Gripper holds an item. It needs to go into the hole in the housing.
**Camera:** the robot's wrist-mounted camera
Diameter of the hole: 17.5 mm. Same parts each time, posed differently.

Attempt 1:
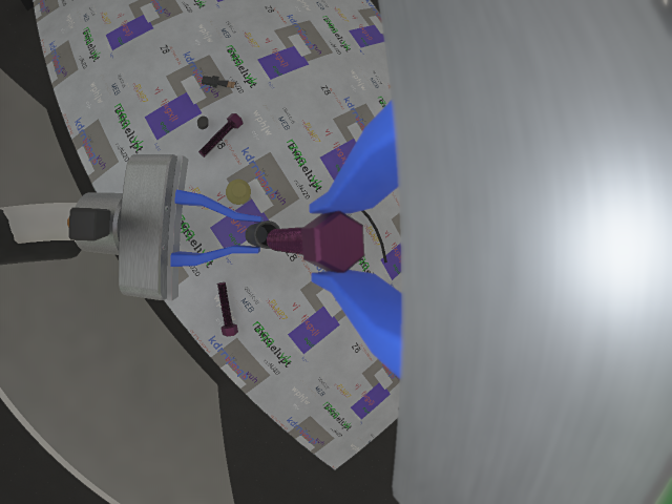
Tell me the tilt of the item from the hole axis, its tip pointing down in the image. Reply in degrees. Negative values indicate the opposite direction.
0
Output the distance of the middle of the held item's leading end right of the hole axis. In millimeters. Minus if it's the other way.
1.3
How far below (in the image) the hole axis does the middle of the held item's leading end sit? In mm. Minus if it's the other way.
3.8
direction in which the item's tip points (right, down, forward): [-0.50, -0.05, 0.87]

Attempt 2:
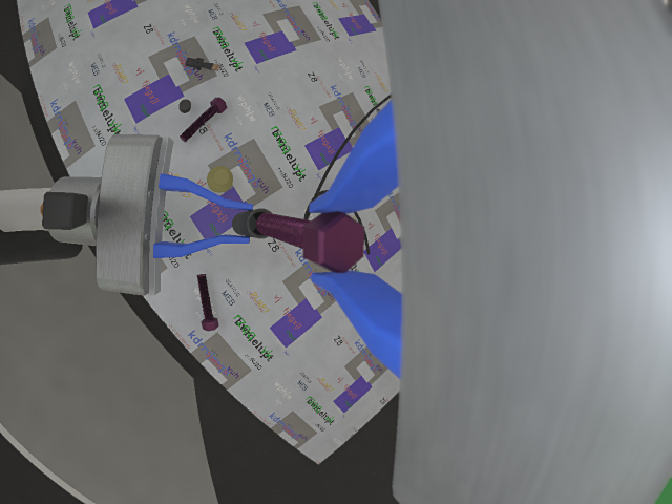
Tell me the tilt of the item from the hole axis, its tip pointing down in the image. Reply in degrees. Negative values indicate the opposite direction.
-6
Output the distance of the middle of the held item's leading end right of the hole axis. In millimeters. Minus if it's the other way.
0.0
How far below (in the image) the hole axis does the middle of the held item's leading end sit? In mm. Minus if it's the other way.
0.2
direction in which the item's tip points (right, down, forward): [-0.58, -0.18, 0.79]

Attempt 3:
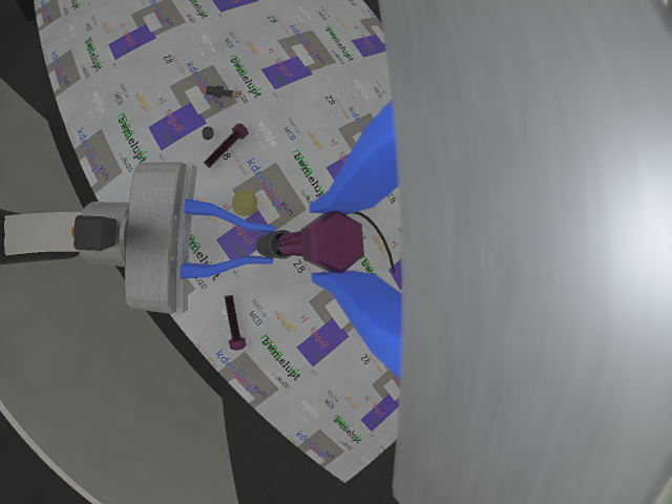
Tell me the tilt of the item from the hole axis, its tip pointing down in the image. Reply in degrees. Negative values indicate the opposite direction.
0
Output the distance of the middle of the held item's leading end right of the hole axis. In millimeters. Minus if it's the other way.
0.1
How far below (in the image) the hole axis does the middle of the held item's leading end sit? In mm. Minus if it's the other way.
0.2
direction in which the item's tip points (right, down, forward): [-0.40, -0.01, 0.92]

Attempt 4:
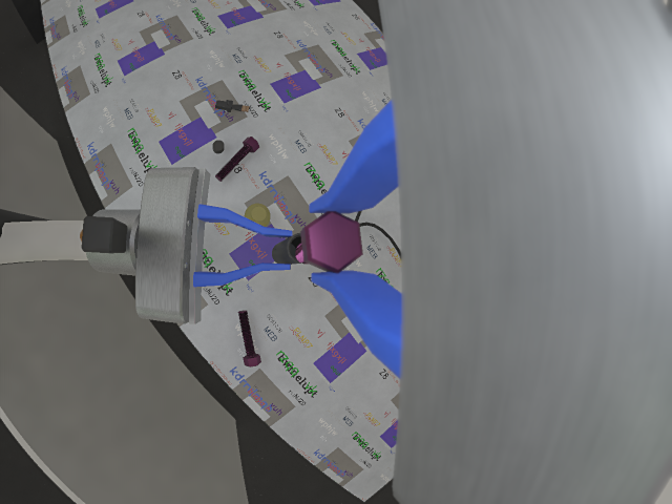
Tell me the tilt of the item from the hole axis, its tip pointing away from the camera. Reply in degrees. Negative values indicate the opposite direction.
7
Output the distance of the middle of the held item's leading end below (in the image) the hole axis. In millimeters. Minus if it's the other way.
4.9
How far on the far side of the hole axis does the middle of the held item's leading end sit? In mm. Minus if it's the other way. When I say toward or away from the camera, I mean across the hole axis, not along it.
0.8
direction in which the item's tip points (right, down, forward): [-0.24, 0.07, 0.97]

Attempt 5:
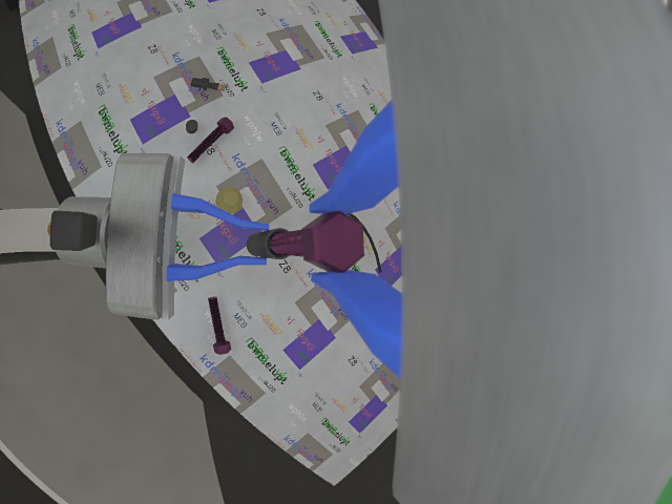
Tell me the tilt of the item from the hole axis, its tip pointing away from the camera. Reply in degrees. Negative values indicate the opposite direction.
0
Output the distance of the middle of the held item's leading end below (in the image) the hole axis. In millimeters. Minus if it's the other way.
0.1
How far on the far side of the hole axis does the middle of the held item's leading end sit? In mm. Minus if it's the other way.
0.0
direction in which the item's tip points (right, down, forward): [-0.46, -0.02, 0.89]

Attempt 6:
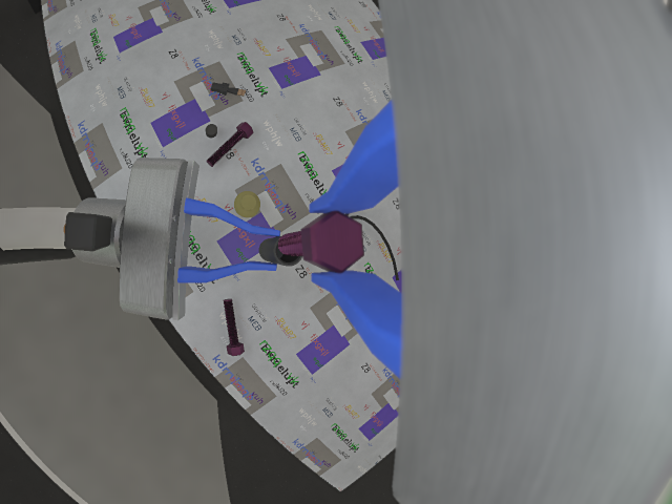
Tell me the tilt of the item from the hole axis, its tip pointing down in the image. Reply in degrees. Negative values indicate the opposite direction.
0
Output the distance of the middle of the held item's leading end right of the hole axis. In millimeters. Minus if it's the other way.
-0.7
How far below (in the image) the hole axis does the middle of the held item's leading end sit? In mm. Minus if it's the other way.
-4.5
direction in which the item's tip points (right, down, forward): [-0.40, -0.01, 0.92]

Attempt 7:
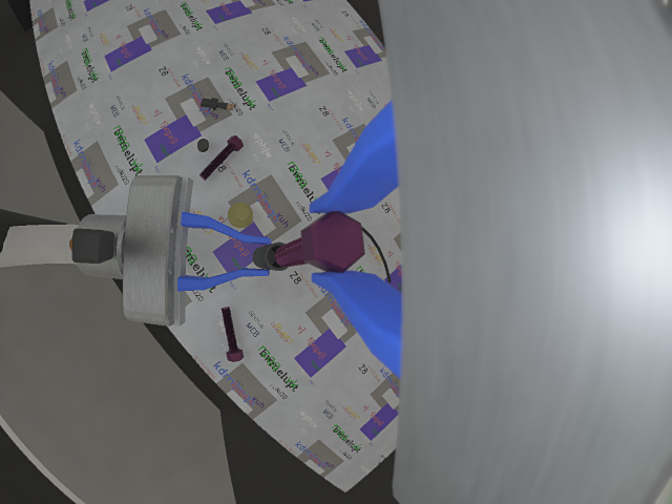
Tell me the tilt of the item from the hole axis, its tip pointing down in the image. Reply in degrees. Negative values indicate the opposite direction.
4
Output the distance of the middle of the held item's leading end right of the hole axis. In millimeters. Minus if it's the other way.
-0.4
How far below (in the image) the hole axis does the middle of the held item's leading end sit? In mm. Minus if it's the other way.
0.0
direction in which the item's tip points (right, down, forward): [-0.43, 0.09, 0.90]

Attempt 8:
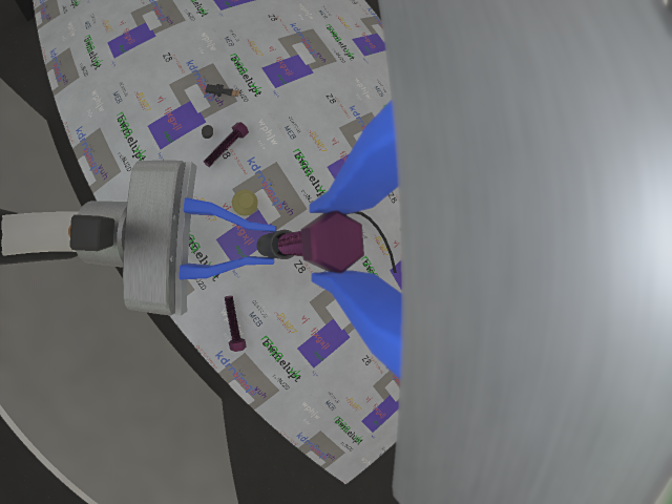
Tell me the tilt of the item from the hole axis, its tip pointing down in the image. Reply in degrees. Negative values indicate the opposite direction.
0
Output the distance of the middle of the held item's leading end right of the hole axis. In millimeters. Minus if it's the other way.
0.0
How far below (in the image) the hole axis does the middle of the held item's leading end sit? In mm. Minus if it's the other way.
0.0
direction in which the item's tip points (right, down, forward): [-0.40, -0.01, 0.92]
